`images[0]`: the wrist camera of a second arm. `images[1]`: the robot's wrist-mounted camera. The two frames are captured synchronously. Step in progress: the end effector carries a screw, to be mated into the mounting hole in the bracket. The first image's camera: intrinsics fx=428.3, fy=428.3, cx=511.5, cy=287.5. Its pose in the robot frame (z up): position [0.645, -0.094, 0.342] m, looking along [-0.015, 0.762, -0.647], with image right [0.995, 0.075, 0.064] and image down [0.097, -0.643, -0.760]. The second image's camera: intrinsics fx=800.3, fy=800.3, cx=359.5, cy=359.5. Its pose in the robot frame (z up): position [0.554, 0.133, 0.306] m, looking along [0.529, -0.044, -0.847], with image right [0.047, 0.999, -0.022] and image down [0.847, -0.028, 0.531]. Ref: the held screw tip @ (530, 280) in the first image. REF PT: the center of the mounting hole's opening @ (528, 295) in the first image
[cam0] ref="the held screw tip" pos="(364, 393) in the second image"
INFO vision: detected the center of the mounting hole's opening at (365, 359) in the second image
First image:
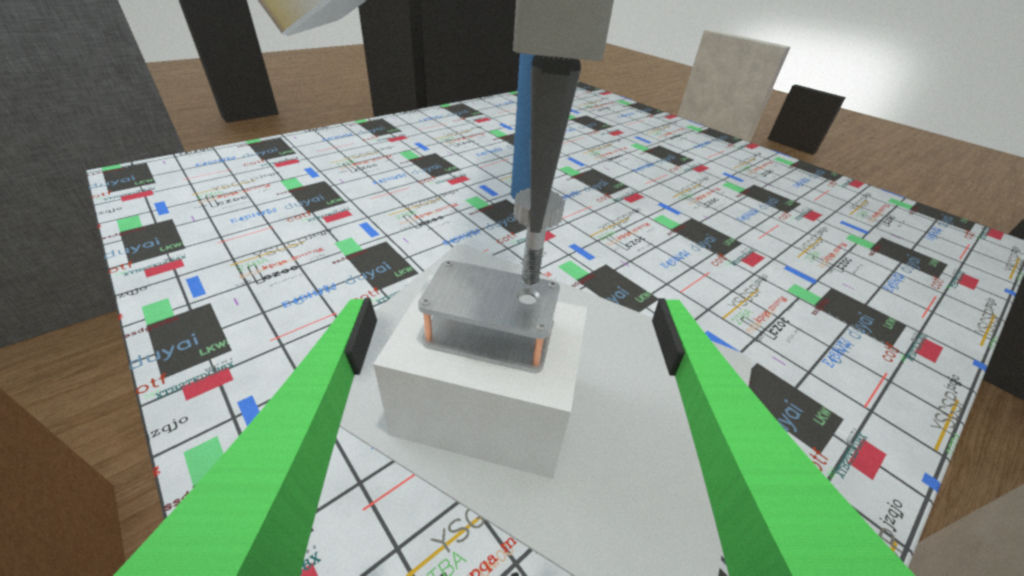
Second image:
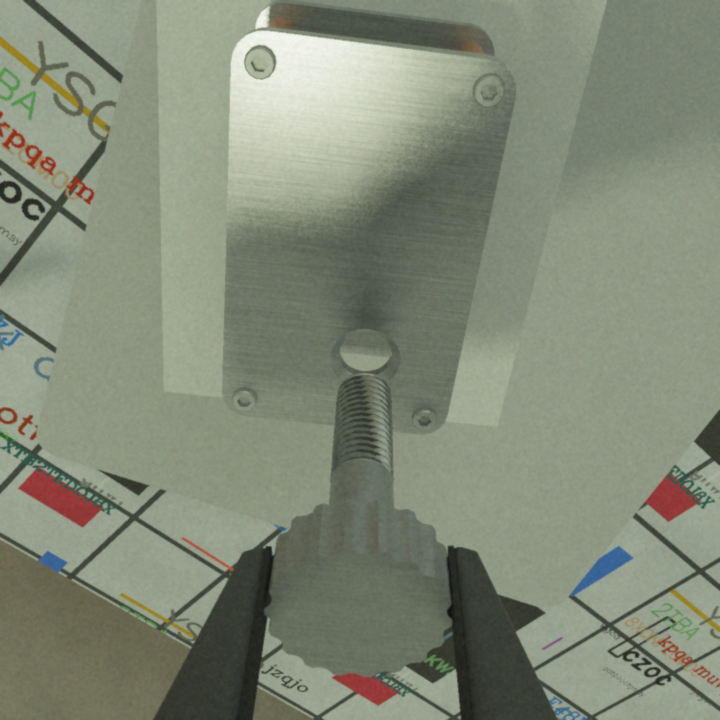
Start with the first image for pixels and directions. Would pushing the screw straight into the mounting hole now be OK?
Yes. It's lined up and straight, so slide it straight in.
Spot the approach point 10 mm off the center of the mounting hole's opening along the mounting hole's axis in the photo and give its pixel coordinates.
(529, 284)
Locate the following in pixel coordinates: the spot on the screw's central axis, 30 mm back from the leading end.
(534, 242)
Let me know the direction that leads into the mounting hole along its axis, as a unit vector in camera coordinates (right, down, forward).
[-0.06, 0.76, 0.65]
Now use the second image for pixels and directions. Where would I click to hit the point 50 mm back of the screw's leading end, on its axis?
(359, 568)
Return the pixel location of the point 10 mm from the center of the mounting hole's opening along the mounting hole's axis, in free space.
(364, 383)
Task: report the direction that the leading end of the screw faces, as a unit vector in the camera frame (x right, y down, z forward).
[0.02, -0.53, 0.84]
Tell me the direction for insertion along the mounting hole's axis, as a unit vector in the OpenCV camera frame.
[0.02, -0.53, 0.85]
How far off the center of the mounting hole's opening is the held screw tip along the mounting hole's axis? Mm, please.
13.9 mm
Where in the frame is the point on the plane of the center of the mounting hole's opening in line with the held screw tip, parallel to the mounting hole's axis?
(365, 359)
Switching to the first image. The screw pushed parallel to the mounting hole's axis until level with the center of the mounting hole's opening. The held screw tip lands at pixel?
(528, 295)
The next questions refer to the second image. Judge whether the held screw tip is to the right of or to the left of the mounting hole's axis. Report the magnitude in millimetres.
0.0 mm
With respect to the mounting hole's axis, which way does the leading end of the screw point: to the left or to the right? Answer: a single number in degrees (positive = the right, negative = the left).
0
